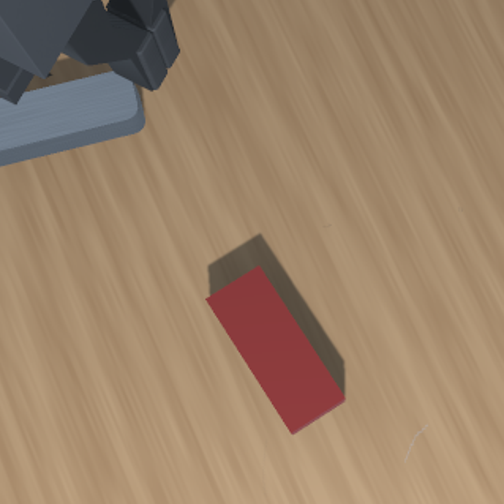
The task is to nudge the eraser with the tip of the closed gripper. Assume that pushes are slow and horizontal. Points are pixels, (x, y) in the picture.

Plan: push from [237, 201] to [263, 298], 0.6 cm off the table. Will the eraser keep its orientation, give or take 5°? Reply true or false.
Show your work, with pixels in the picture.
In the picture, it goes mostly down.
The center of mass is at [276, 350].
The push's line passes through the center of mass.
Pushing down, through the center of mass, slides it with almost no turn.
Answer: true
